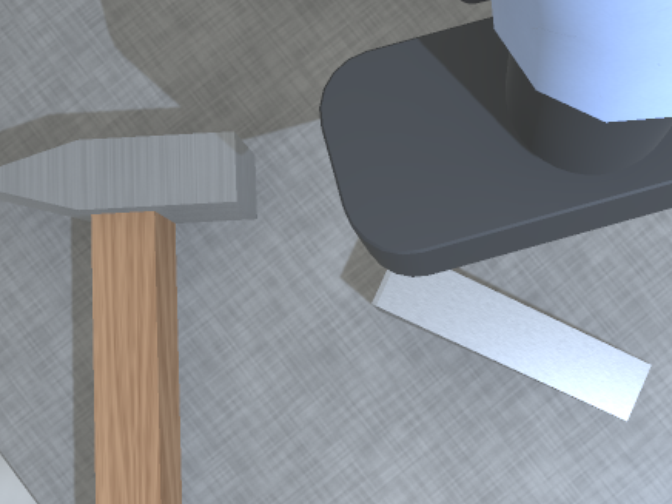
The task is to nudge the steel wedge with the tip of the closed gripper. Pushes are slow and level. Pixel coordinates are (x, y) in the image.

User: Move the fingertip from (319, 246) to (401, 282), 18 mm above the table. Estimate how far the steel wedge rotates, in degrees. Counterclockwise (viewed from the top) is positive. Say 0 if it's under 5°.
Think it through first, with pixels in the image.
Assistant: In the image, it goes mostly right.
The center of mass is at (482, 322).
The push's line passes through the center of mass.
Pushing right, through the center of mass, slides it with almost no turn.
Answer: 0
